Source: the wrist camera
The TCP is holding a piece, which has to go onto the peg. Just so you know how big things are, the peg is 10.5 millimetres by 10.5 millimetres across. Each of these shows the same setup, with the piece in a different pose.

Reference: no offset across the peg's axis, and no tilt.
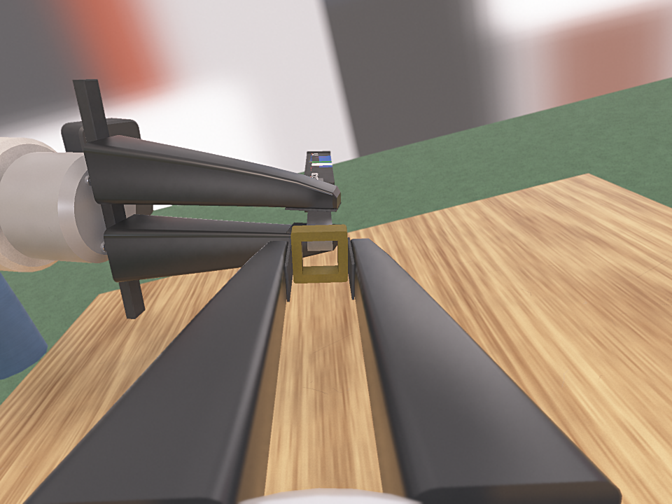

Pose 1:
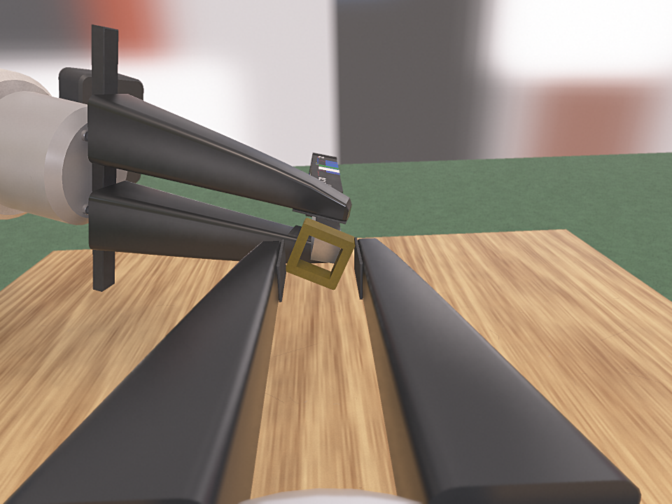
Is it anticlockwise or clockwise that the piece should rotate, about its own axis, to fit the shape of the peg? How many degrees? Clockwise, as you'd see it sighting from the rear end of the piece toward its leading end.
Anticlockwise, 11 degrees
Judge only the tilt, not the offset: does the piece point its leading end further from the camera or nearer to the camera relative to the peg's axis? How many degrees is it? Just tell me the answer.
Further, 1 degree
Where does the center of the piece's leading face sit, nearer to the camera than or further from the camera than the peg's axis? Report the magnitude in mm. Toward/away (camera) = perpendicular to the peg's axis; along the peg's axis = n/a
0 mm
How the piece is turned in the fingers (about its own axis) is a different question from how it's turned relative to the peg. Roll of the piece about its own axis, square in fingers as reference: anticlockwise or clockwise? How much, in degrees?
Clockwise, 23 degrees
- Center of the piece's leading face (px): (321, 250)

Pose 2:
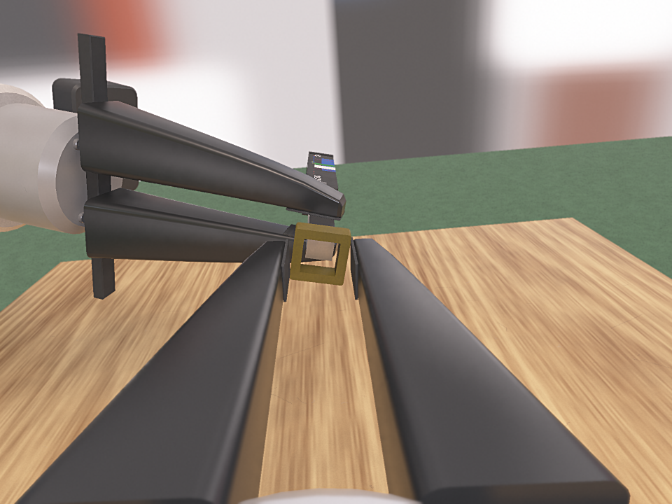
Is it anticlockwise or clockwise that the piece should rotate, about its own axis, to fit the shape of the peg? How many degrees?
0 degrees
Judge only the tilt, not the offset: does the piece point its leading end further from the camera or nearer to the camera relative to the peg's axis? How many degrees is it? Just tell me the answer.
0 degrees
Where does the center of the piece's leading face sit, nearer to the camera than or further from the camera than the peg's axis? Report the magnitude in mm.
Further, 1 mm
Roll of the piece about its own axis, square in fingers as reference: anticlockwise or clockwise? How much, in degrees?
Clockwise, 10 degrees
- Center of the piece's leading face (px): (319, 250)

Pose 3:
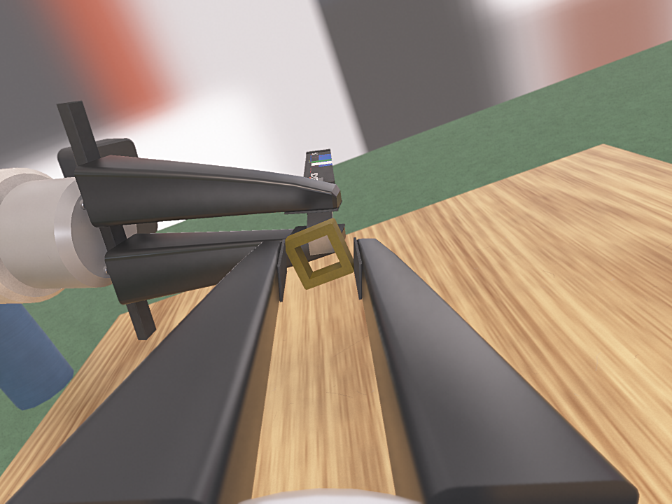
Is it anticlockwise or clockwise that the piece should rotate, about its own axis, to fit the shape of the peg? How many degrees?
Clockwise, 18 degrees
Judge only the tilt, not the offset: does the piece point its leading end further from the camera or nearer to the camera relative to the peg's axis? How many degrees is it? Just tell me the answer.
Further, 3 degrees
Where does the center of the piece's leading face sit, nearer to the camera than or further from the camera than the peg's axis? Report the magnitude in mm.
Further, 2 mm
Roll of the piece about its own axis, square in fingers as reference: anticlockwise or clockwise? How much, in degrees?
Anticlockwise, 23 degrees
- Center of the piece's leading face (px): (321, 250)

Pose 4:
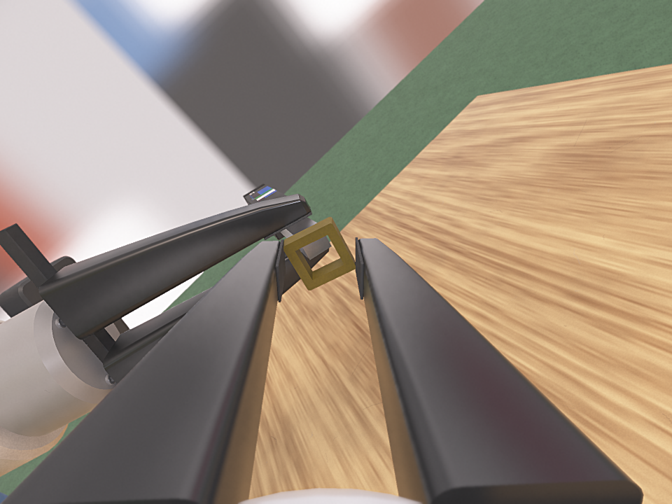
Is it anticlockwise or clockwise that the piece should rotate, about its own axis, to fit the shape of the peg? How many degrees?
0 degrees
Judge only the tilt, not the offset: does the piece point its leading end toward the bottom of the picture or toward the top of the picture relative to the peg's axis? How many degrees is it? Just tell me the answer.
Up, 10 degrees
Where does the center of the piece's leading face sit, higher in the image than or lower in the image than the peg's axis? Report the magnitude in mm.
Lower, 2 mm
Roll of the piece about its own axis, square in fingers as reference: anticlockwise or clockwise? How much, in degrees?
Anticlockwise, 26 degrees
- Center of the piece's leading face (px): (319, 250)
